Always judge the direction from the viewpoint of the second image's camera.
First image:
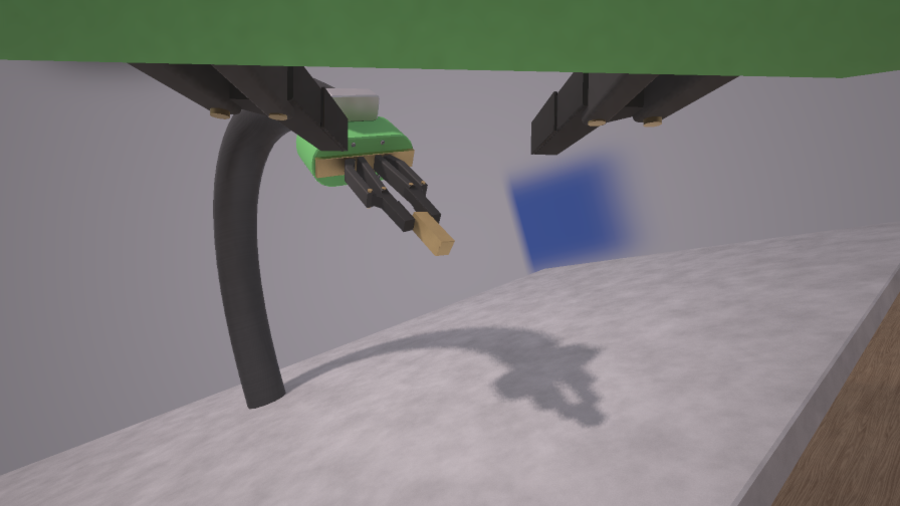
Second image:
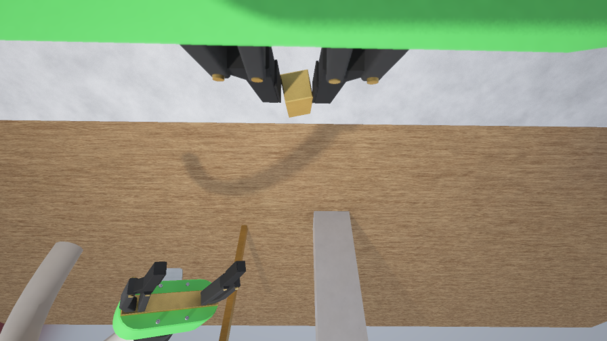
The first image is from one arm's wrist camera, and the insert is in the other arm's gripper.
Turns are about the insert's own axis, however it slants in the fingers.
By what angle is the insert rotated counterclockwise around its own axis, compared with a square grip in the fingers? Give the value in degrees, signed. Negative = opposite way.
11.6

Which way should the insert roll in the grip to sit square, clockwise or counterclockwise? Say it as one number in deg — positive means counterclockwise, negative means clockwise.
-11.6

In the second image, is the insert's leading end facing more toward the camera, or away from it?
away
